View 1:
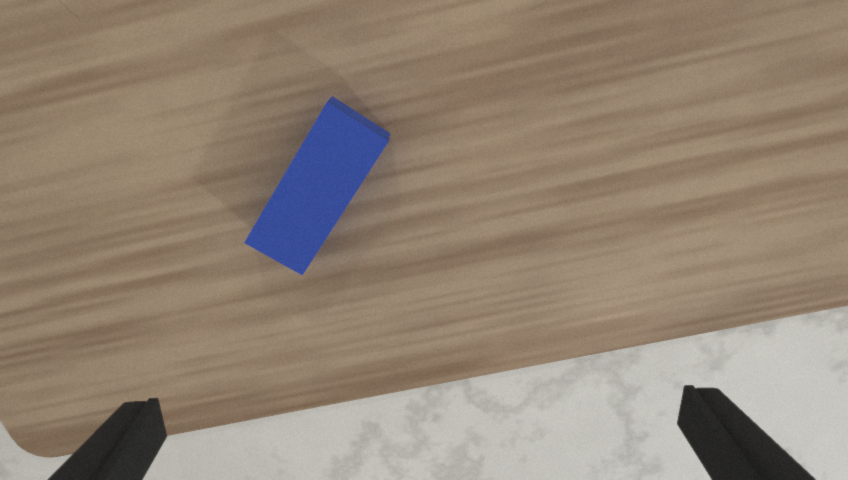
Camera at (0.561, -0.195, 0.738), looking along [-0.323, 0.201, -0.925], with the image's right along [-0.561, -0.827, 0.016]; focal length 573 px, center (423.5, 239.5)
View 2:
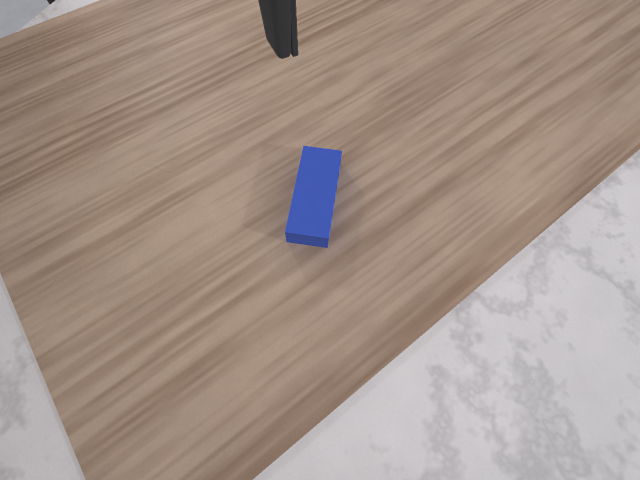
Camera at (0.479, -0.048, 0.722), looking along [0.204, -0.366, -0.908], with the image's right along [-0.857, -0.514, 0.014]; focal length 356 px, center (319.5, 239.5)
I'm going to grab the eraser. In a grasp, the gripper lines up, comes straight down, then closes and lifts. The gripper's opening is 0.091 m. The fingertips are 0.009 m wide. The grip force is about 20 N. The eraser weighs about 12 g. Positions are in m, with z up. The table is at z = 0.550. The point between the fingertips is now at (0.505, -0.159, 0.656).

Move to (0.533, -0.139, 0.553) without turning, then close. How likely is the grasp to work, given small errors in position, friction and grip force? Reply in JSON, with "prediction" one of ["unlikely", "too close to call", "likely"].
{"prediction": "likely"}
